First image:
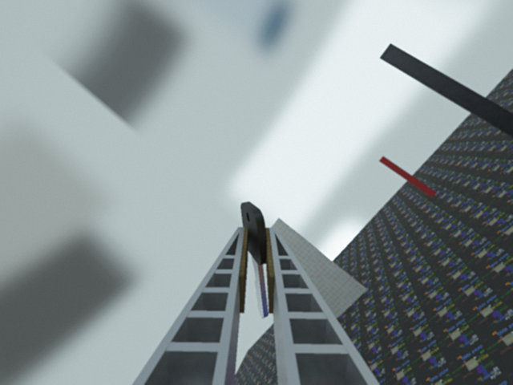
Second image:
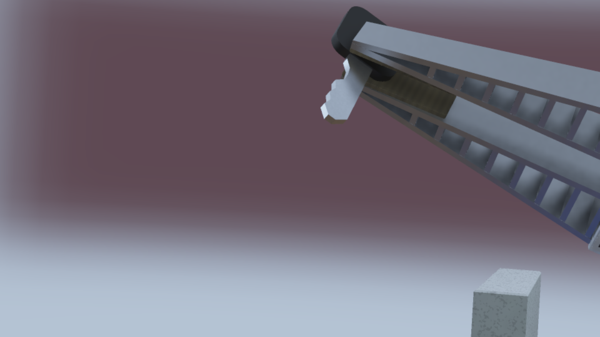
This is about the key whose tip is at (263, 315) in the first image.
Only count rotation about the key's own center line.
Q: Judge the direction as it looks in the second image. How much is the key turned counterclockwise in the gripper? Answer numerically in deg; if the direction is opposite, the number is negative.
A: -19

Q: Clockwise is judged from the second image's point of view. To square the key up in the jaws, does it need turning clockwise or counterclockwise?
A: Counterclockwise

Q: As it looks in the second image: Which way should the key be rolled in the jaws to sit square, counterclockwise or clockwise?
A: Counterclockwise
